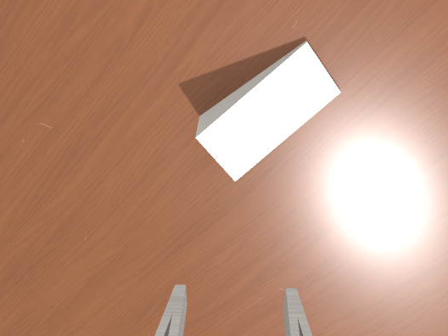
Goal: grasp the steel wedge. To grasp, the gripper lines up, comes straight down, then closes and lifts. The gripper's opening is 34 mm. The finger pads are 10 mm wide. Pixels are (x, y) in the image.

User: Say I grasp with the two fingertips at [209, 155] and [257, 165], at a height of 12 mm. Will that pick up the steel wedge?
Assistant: No.
